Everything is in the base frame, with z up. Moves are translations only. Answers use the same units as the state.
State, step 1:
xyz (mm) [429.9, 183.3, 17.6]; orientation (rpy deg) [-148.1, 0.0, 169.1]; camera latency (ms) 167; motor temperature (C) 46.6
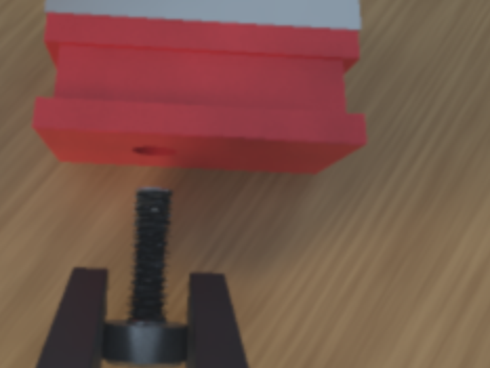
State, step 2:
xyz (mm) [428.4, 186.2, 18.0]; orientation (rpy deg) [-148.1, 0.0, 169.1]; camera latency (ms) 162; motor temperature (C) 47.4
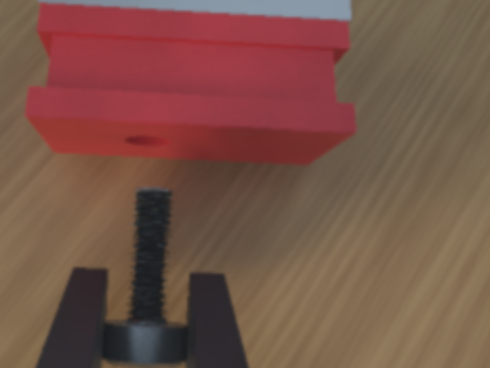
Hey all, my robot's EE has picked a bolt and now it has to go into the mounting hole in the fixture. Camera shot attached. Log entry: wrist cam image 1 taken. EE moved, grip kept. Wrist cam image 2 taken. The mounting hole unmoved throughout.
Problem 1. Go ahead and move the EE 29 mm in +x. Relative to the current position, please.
[29.0, 0.0, 0.0]
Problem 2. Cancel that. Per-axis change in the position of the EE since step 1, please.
[-1.5, 2.9, 0.4]
